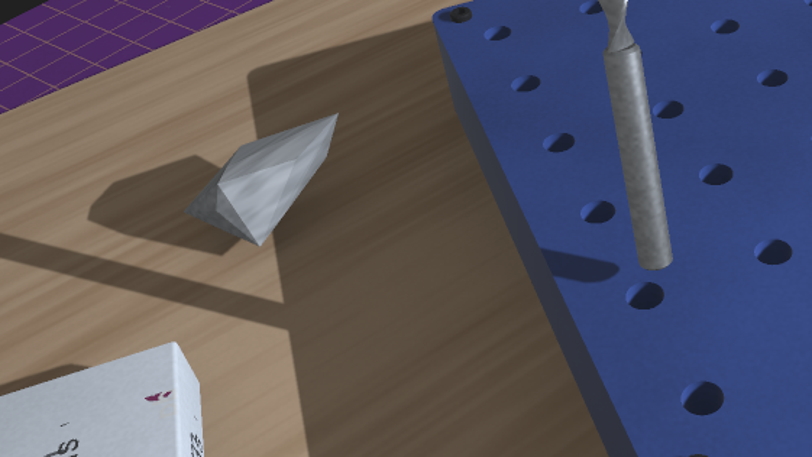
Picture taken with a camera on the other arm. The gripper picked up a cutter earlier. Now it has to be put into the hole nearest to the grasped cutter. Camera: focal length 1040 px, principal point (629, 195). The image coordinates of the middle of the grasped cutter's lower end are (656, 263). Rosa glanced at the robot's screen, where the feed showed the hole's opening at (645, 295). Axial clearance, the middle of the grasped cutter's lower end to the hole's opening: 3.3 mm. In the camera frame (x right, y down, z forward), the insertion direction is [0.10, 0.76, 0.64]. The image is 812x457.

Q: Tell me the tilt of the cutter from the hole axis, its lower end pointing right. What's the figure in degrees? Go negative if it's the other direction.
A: +2.5
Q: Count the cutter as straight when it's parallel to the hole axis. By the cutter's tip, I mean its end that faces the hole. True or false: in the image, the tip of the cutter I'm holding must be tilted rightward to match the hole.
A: False
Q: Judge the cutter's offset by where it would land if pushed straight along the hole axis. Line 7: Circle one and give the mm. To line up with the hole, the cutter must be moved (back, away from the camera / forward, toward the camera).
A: Forward, toward the camera, 2.6 mm
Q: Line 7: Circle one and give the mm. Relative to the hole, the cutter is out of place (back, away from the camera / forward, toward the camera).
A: Back, away from the camera, 2.6 mm
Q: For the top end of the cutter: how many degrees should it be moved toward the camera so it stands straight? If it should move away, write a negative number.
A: +14.6°
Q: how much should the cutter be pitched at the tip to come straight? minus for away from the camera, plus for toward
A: -14.6°
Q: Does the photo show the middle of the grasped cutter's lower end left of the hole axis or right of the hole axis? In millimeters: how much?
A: Right, 2.0 mm
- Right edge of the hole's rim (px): (664, 293)
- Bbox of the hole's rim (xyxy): [625, 281, 664, 309]
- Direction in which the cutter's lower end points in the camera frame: [0.15, 0.89, 0.43]
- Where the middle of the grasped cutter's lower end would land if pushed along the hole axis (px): (658, 280)
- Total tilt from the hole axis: 14.8 degrees
